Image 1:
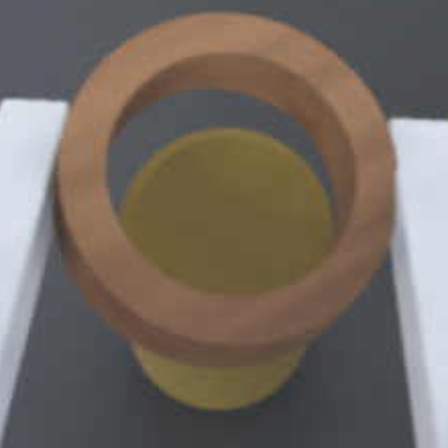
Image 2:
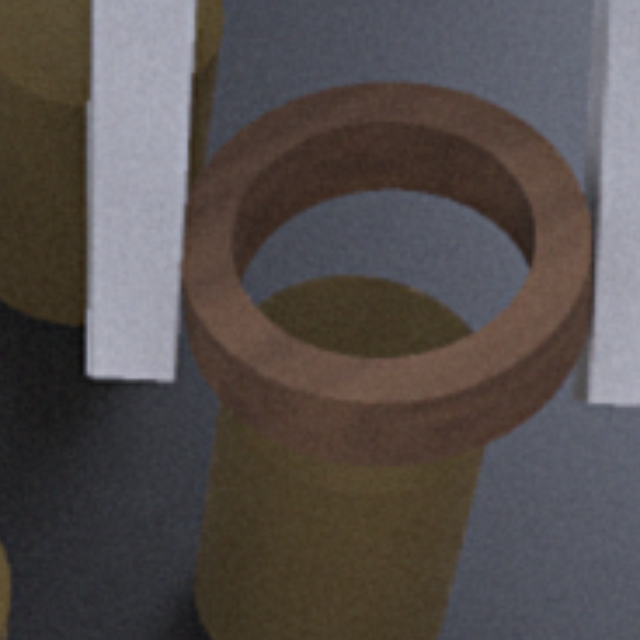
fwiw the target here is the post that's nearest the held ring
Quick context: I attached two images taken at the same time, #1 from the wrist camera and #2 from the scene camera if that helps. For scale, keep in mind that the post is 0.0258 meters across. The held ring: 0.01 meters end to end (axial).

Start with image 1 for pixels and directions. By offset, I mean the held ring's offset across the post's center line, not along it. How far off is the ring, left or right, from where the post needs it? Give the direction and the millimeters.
1.2 mm left

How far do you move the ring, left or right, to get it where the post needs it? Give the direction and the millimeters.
1.2 mm right

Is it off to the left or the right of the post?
left

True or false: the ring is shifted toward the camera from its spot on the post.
True

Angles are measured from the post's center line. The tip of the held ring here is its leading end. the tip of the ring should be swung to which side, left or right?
right

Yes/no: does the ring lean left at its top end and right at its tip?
no
